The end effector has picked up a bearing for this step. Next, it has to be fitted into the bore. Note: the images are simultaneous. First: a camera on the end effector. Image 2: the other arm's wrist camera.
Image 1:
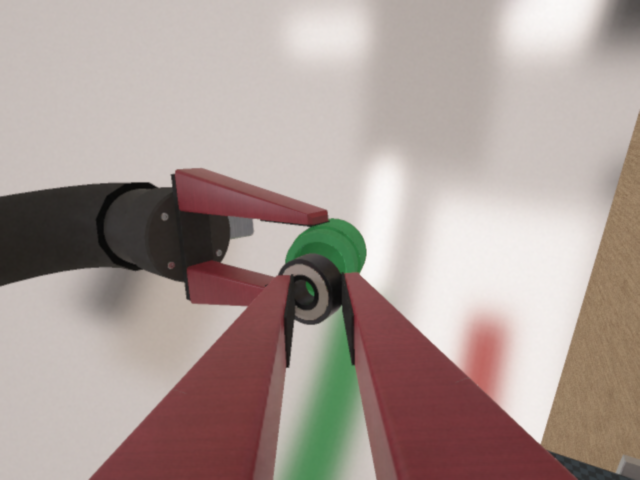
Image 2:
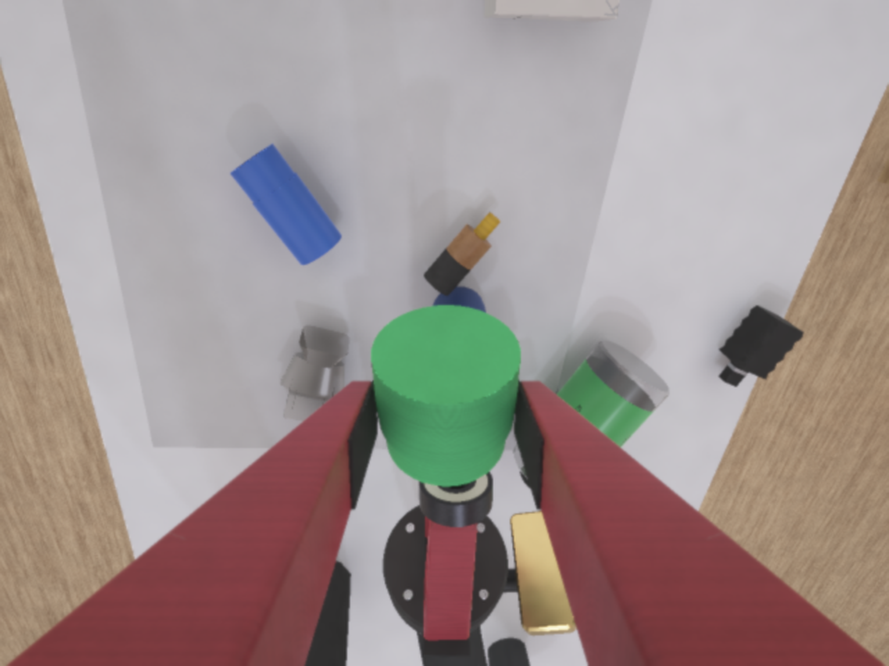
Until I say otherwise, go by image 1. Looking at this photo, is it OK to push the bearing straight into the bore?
Not yet. Swing the bearing's tail end 17.2° right, pivoting on its leading end. Shift the bearing 7.6 mm left and 3.7 mm down in the image. Then push it straight in.
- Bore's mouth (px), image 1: [318, 268]
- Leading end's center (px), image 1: [316, 285]
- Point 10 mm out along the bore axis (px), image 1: [313, 274]
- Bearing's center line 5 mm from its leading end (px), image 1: [309, 289]
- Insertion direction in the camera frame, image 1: [0.25, -0.23, 0.94]
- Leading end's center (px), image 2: [455, 480]
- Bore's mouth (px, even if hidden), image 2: [445, 435]
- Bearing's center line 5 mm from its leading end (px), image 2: [455, 491]
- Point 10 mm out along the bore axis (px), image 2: [445, 456]
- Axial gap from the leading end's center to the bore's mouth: 33.3 mm
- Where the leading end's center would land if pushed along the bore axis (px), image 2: [457, 415]
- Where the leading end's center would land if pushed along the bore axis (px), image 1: [334, 262]
